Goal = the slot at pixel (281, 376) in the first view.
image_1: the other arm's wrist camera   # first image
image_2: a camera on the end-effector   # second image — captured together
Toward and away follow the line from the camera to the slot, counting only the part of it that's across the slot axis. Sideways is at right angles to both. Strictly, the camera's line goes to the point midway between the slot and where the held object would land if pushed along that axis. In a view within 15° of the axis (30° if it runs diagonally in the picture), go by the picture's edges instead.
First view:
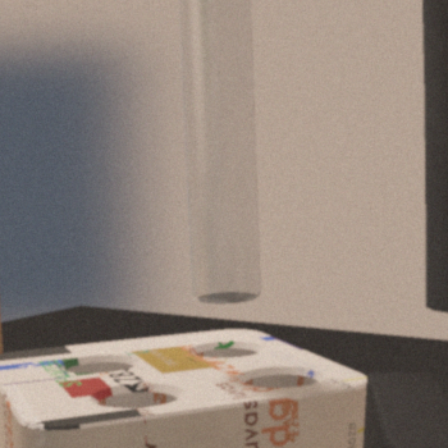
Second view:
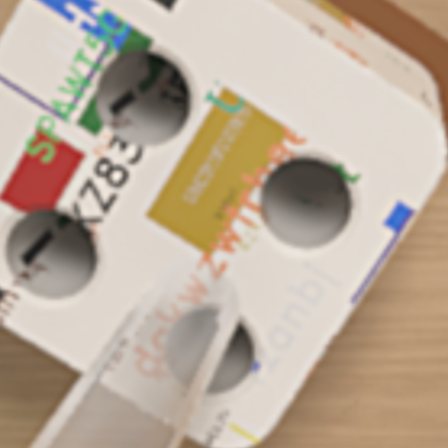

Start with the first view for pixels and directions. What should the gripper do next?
Move the gripped test tube 10.5 mm right and 7.3 mm towards the camera. Then guide it straight in.
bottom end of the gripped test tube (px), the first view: (226, 297)
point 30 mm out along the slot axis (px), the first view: (278, 225)
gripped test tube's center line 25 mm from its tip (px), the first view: (221, 174)
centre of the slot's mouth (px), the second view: (208, 354)
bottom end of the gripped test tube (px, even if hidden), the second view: (194, 303)
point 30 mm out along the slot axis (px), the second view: (182, 418)
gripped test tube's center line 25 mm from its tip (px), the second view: (163, 355)
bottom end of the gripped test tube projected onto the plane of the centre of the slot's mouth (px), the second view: (206, 277)
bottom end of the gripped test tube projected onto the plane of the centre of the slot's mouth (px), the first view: (229, 369)
